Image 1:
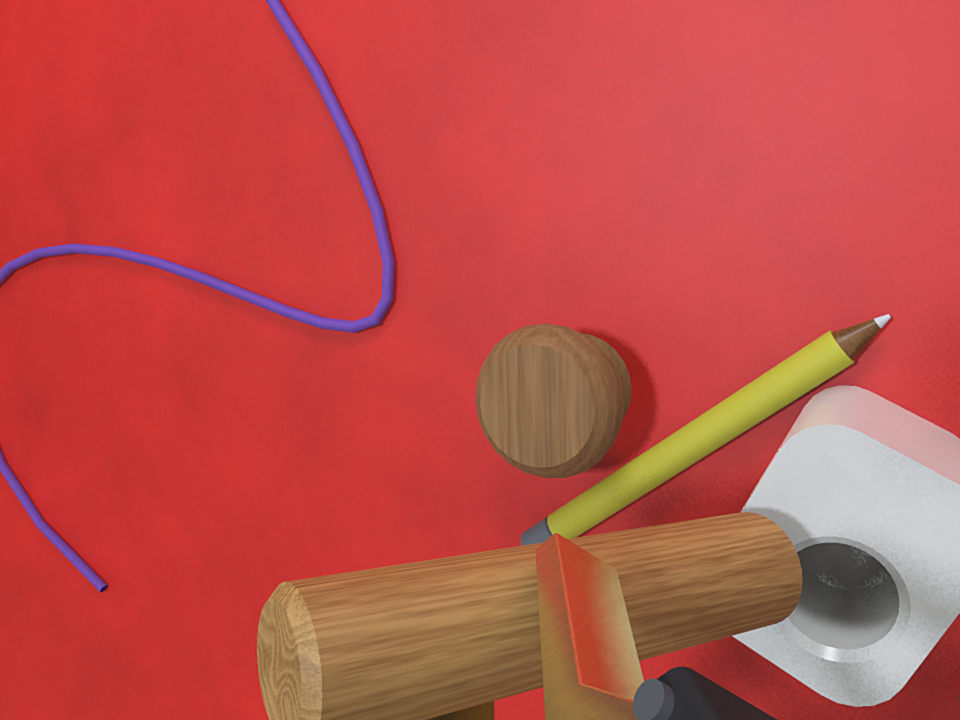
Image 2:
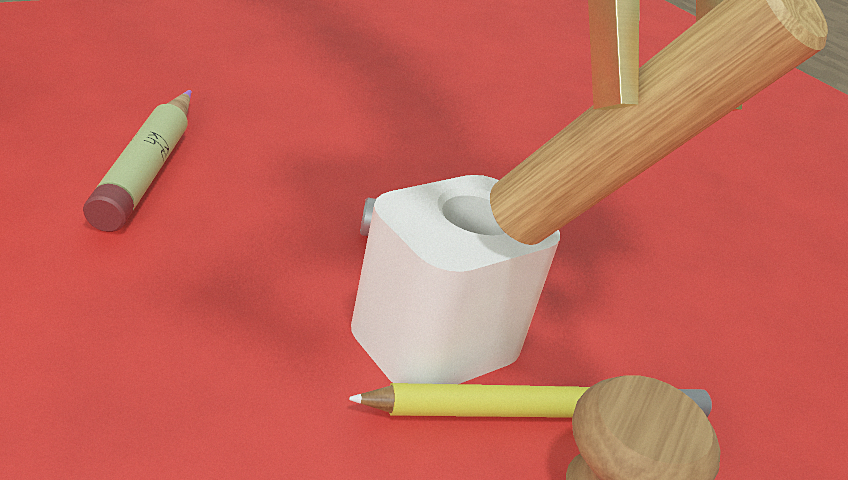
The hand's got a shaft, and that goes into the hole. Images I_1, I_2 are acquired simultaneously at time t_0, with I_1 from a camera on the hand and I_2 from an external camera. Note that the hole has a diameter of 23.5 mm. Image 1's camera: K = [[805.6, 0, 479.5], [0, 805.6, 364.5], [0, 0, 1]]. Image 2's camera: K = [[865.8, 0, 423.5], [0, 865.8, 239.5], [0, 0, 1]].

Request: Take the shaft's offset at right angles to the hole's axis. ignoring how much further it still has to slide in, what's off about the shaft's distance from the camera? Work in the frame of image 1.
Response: it's too close
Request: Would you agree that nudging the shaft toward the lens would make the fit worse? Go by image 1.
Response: Yes
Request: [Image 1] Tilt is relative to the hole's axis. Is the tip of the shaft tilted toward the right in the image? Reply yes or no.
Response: yes
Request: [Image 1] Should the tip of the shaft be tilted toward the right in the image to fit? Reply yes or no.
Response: no
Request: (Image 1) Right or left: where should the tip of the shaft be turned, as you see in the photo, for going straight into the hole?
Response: left
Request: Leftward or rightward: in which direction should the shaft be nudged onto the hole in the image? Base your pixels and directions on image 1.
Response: Rightward
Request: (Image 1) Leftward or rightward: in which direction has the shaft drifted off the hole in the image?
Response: Leftward
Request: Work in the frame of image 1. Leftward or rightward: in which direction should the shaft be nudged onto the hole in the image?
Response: Rightward
